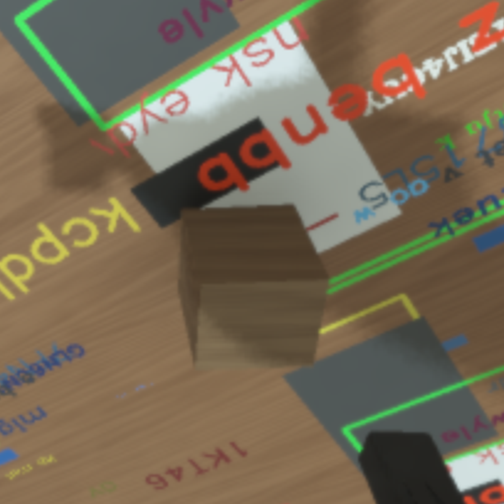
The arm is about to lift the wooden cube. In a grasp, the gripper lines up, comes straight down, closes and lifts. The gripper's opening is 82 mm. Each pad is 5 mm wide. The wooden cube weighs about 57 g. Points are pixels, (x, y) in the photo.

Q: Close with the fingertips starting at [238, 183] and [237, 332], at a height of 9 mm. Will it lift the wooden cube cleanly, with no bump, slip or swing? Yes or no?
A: Yes
